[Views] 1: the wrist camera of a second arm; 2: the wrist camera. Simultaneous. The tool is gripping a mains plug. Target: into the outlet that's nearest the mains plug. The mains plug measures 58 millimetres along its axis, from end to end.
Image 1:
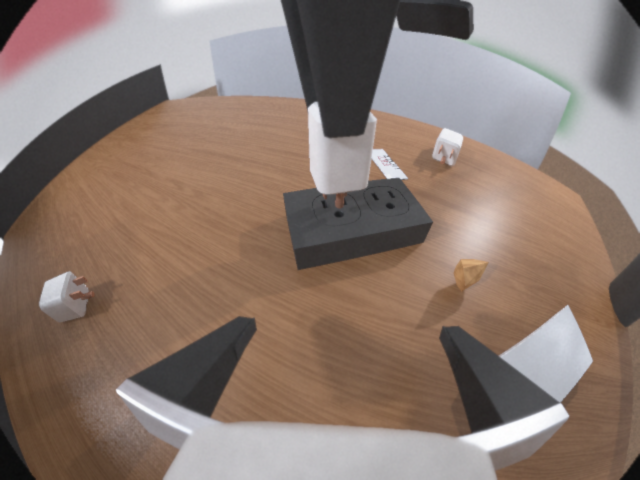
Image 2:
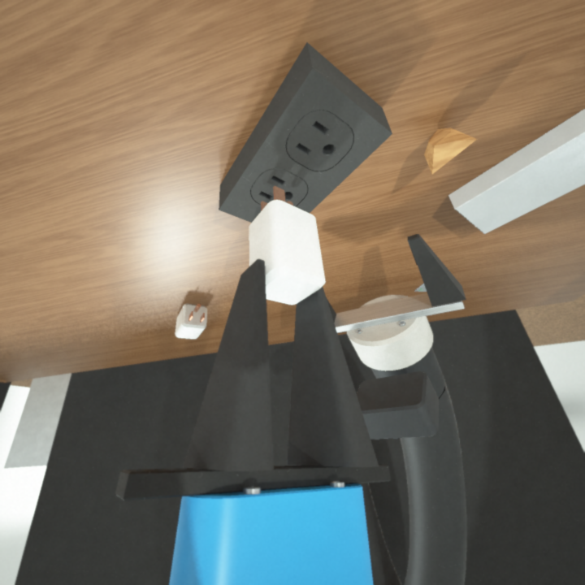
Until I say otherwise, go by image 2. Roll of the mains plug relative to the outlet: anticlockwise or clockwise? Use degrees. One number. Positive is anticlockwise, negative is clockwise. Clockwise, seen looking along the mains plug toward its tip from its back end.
0
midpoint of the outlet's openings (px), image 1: x=336, y=207
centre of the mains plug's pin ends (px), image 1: x=336, y=200
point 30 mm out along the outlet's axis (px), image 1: x=338, y=167
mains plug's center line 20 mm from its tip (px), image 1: x=338, y=172
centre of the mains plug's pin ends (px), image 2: x=280, y=199
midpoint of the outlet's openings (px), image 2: x=279, y=191
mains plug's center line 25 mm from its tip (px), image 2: x=283, y=235
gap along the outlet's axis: 6.1 mm
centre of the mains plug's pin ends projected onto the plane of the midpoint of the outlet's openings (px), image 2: x=279, y=191
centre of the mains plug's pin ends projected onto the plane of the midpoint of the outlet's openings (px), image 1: x=336, y=207
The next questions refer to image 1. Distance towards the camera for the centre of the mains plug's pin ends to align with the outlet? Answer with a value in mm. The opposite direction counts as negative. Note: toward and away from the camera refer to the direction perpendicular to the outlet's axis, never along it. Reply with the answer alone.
0.1
